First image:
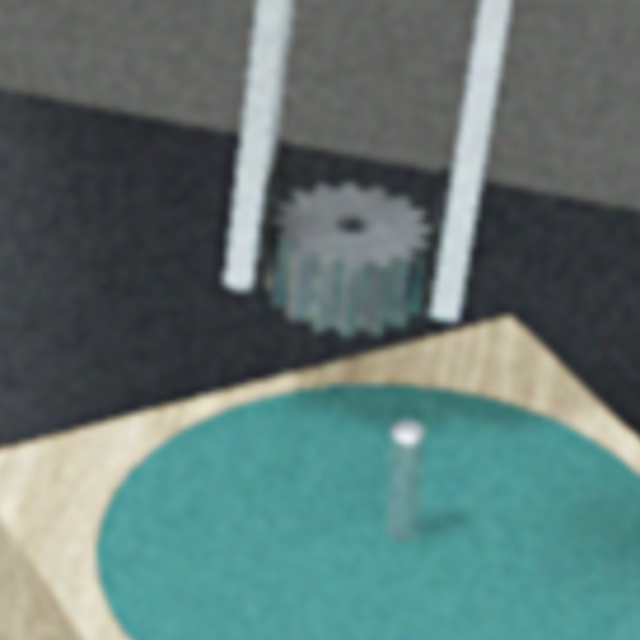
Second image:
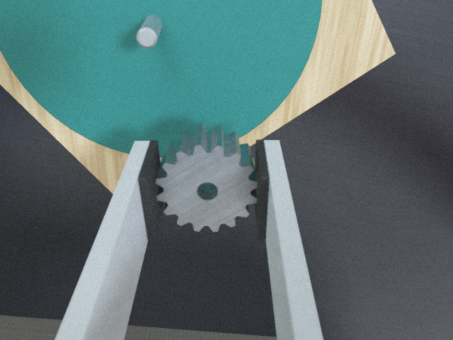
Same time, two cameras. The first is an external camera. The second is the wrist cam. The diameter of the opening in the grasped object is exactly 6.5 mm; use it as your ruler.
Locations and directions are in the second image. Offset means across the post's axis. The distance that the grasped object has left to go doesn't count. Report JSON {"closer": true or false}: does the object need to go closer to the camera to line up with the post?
{"closer": true}
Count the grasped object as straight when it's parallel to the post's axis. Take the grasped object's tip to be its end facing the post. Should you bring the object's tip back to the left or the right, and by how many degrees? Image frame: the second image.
The left, 2.9°
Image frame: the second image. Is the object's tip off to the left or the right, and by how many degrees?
The right, 2.9°
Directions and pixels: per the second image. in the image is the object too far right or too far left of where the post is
too far right
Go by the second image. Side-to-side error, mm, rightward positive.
21.9 mm
